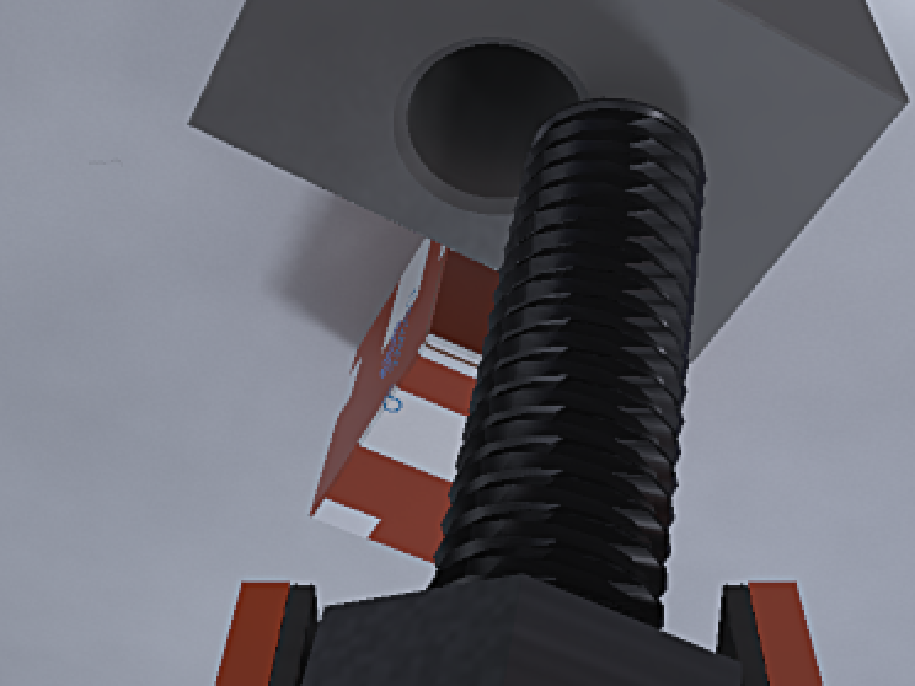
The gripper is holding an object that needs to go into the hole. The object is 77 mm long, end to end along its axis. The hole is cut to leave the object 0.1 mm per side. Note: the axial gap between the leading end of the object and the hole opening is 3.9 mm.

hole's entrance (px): (494, 130)
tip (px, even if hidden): (617, 160)
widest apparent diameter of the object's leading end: 164 px
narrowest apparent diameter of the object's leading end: 117 px
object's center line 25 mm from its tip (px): (588, 337)
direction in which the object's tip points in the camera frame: [0.16, -0.71, 0.68]
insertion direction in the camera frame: [0.05, -0.55, 0.84]
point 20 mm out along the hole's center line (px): (482, 229)
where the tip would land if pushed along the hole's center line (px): (616, 142)
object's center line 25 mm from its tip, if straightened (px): (621, 296)
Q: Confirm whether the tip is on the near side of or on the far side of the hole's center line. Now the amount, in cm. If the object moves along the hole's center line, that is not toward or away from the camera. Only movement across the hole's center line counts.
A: far side, 0.10 cm
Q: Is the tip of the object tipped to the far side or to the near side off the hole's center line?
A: near side
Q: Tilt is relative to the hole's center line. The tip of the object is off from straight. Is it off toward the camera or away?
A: toward
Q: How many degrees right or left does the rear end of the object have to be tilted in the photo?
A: 7° right.
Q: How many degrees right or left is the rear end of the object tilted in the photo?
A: 7° left.
